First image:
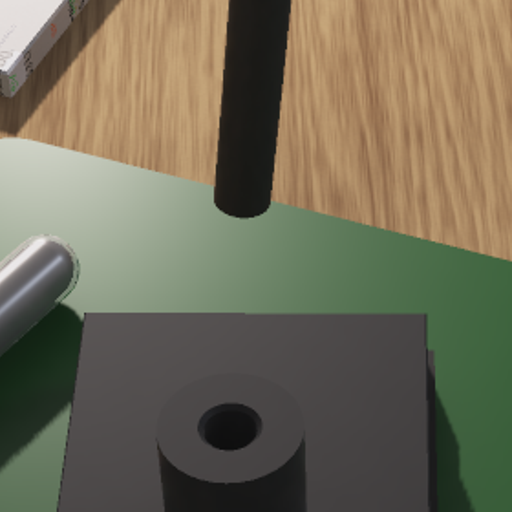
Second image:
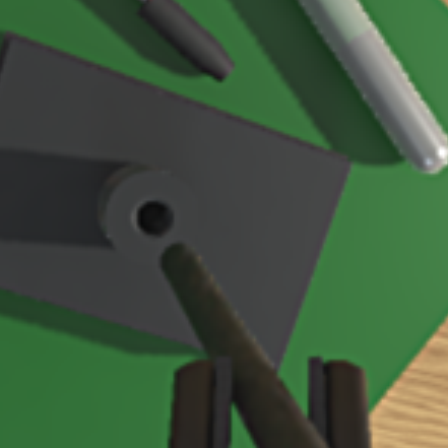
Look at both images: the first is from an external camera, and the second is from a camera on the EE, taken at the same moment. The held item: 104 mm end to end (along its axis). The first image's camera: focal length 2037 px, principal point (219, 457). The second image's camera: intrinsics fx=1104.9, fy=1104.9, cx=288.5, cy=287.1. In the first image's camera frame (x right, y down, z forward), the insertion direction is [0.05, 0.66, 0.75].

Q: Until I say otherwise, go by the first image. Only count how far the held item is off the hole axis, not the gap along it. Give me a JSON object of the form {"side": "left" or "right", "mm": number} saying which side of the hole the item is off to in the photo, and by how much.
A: {"side": "right", "mm": 3.8}

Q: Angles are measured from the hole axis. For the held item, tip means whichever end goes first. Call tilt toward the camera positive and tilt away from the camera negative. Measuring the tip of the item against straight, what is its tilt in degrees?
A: +2°

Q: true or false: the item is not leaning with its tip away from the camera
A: true

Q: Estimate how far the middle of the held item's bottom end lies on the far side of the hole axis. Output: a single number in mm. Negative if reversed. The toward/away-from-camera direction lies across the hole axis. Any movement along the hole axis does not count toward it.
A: +0.3
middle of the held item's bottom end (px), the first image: (242, 199)
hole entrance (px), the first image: (230, 426)
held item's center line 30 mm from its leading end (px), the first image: (258, 14)
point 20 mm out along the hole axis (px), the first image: (223, 334)
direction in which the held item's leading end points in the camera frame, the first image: [-0.06, 0.69, 0.72]
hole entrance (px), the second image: (153, 218)
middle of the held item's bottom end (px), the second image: (179, 261)
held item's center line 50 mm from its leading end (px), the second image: (228, 343)
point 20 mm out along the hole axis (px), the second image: (164, 227)
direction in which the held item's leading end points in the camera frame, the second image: [-0.25, -0.29, 0.93]
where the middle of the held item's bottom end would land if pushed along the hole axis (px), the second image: (150, 234)
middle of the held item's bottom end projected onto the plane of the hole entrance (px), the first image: (254, 423)
